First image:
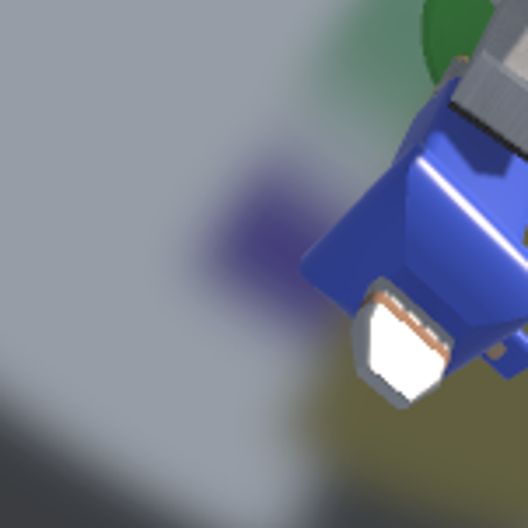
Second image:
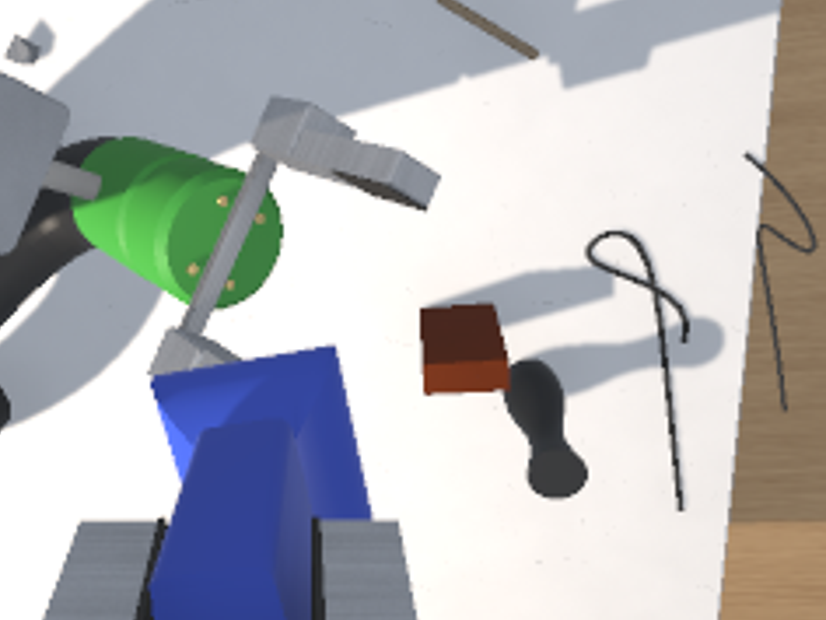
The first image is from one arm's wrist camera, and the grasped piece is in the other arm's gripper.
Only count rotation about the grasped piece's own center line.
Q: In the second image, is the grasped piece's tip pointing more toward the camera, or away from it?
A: Away

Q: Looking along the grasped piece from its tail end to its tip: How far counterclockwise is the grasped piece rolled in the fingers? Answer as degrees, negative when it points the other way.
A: 12.1

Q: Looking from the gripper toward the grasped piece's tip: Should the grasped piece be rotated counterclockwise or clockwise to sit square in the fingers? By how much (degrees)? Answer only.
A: Clockwise, 12.1°

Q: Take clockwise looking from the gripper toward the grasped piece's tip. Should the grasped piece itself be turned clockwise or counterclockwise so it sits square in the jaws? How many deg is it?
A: Clockwise, 12.1°
